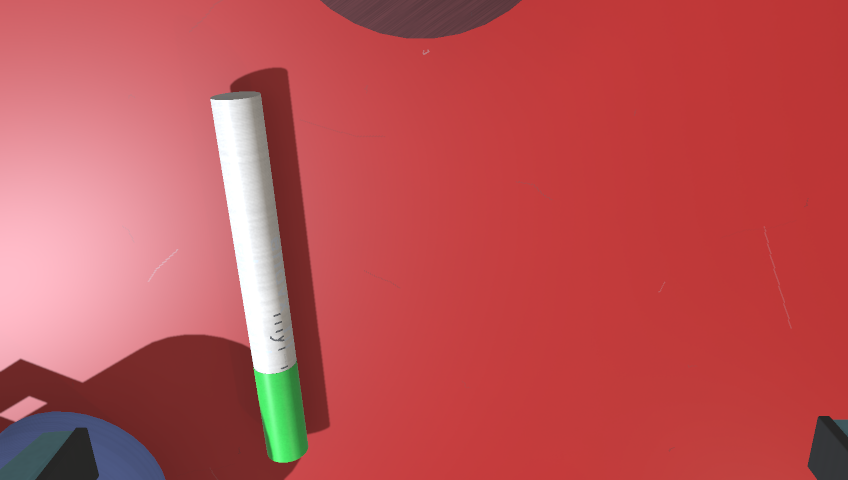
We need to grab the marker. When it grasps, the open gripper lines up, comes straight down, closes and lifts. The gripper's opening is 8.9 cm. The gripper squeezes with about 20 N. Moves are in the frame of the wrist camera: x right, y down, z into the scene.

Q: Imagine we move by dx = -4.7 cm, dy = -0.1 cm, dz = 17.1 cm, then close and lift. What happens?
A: It's held firmly, and lifts cleanly.

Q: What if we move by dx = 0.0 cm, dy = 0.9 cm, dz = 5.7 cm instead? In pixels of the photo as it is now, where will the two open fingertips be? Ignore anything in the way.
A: [225, 408] and [654, 401]

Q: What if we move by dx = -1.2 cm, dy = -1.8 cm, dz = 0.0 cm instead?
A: [0, 304] and [714, 290]
